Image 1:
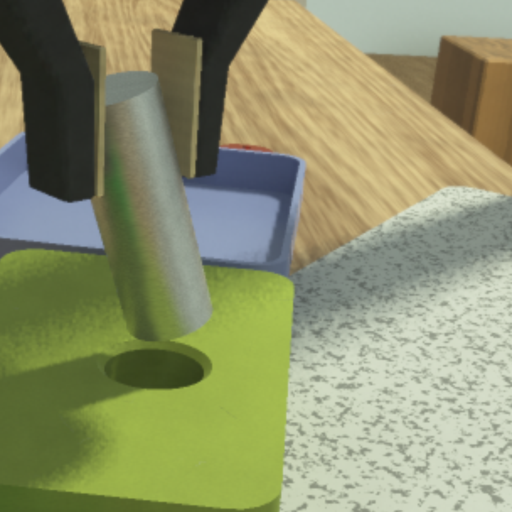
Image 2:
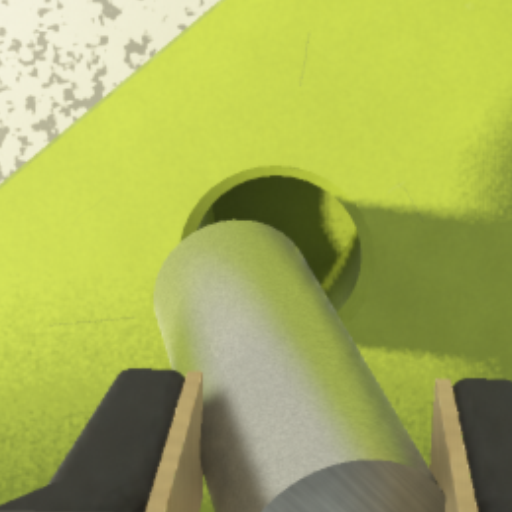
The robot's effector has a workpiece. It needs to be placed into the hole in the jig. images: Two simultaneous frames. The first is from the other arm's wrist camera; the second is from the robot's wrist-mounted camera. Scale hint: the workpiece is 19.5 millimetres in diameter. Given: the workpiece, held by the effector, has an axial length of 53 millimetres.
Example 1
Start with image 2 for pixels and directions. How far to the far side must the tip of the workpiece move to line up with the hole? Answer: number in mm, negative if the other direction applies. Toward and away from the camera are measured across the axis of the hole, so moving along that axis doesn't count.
-2.1
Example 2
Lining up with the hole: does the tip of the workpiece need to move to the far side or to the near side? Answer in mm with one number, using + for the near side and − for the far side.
2.1
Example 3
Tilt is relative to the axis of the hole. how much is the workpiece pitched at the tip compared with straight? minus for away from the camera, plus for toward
+3°
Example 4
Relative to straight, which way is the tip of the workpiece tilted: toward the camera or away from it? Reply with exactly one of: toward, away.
toward
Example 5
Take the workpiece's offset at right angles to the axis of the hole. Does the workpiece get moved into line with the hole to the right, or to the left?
right
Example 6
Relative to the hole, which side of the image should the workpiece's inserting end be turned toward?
Right
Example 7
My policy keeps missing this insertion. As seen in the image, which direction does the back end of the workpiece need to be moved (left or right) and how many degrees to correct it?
Left, 17 degrees
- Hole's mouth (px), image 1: [154, 363]
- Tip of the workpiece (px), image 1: [169, 317]
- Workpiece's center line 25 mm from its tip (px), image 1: [143, 215]
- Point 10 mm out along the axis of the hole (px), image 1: [156, 321]
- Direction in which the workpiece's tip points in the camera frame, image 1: [0.20, 0.82, 0.54]
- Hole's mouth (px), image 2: [276, 260]
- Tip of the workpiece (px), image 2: [232, 292]
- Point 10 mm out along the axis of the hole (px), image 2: [272, 286]
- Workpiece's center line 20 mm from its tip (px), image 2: [267, 371]
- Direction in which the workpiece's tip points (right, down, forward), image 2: [-0.29, -0.37, 0.88]
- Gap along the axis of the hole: 9.3 mm
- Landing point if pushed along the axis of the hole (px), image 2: [238, 268]
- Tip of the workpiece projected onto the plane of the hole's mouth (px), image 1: [167, 355]
